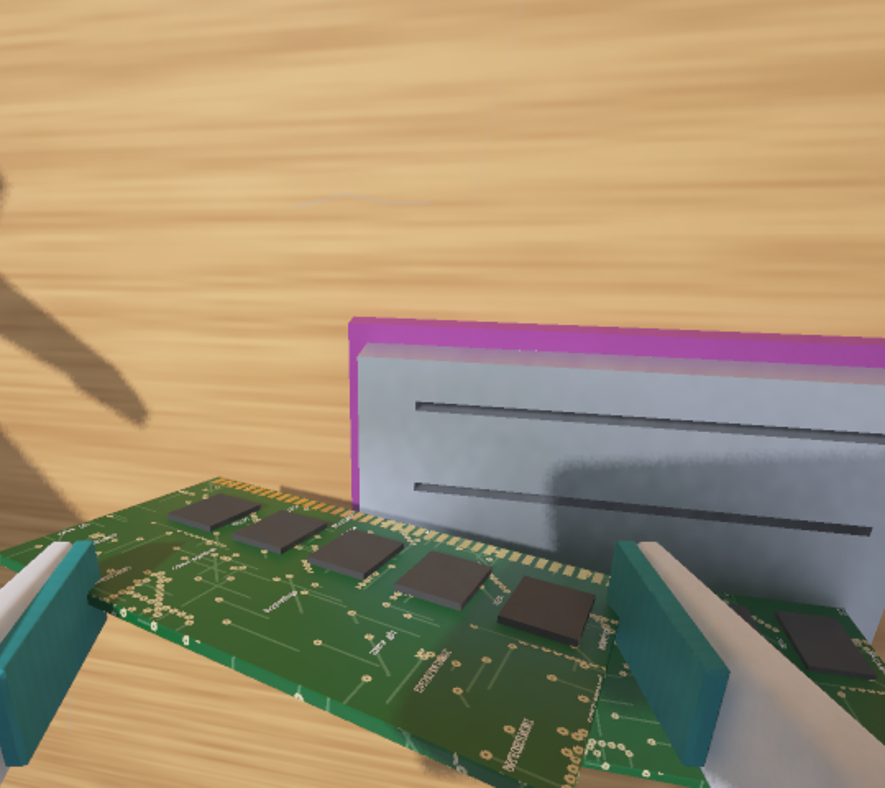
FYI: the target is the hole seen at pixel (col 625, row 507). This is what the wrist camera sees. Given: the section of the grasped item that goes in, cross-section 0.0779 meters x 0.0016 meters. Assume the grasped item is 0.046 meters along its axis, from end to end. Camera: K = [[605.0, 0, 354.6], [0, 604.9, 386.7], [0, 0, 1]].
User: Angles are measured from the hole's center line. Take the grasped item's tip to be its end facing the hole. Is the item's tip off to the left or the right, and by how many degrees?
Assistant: The right, 16°
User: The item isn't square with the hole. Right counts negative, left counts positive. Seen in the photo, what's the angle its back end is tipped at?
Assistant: 16°
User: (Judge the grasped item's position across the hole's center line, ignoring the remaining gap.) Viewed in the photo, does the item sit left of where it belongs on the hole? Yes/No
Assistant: Yes
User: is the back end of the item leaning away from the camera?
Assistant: no
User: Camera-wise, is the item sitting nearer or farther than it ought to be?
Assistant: nearer
